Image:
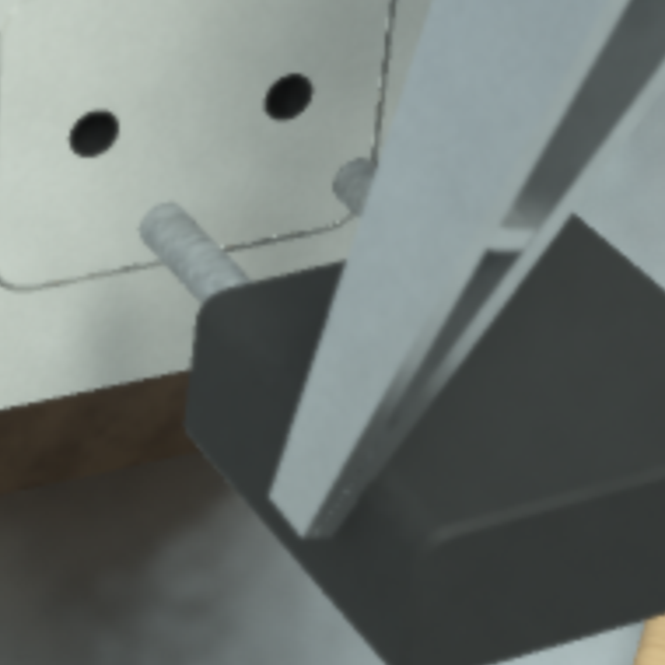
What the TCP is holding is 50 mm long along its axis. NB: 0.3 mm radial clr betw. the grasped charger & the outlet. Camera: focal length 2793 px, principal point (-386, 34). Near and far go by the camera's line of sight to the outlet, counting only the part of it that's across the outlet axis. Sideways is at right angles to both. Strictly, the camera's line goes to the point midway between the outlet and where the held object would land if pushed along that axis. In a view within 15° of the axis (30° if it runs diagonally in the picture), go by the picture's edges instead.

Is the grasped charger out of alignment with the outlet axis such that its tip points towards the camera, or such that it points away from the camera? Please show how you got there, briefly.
If it were straight, the grasped charger would be seen about 43° from end-on
It's seen about 46° from end-on
Its back end leans 46 - 43 = 3° away from the camera, so its tip points towards the camera
Answer: towards

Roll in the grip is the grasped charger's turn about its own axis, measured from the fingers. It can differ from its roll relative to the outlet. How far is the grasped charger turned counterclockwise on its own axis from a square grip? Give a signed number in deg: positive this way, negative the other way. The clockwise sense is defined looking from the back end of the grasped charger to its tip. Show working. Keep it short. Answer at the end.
Across its tip, its midline runs from (137, 225) to (371, 171)
Square in the fingers, that would run from (147, 186) to (360, 209)
So it's rolled about 19° counterclockwise
Answer: 19

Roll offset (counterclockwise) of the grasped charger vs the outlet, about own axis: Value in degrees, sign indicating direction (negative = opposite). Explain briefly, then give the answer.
Across its tip, its midline runs from (137, 225) to (371, 171)
Matched to the outlet, that would run from (137, 226) to (372, 171)
So it's rolled about 0°
Answer: 0

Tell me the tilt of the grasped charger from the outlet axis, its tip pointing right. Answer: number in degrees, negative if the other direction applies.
-1

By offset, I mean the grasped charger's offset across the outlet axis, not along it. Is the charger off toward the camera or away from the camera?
away from the camera

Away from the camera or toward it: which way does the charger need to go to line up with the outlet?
toward

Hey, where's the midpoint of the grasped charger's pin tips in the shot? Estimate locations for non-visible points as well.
(256, 198)

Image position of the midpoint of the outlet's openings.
(192, 115)

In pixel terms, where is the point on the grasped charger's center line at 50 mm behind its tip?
(621, 559)

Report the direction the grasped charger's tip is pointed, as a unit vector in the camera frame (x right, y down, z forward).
[-0.34, -0.47, 0.81]

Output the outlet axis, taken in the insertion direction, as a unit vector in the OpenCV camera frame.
[-0.29, -0.46, 0.84]

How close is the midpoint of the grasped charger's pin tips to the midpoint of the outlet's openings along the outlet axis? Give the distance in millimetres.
10.1 mm

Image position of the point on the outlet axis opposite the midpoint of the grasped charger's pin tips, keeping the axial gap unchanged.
(246, 172)

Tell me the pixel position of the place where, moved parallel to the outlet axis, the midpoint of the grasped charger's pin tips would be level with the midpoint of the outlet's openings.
(201, 141)

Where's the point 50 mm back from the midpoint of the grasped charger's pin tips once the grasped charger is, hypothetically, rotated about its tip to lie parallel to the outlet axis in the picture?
(592, 553)

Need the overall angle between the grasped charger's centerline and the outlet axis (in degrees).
3 degrees
